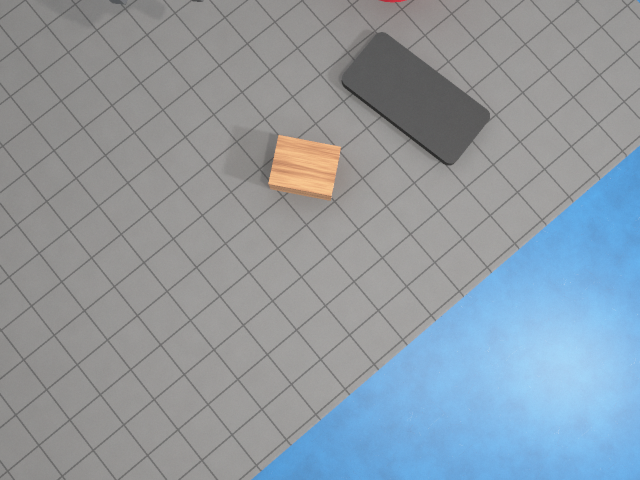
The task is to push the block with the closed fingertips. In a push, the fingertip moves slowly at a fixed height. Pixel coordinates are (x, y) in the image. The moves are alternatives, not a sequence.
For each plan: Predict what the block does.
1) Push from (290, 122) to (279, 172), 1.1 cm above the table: It slides, and turns counterclockwise by about 45° (seen from above).
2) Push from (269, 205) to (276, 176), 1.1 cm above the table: It slides, and turns clockwise by about 20° (seen from above).
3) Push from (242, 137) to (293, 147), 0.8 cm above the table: It slides, and turns clockwise by about 20° (seen from above).
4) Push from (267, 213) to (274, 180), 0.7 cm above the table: It slides, and turns clockwise by about 20° (seen from above).
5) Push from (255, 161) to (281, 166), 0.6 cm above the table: It slides along with almost no turn.
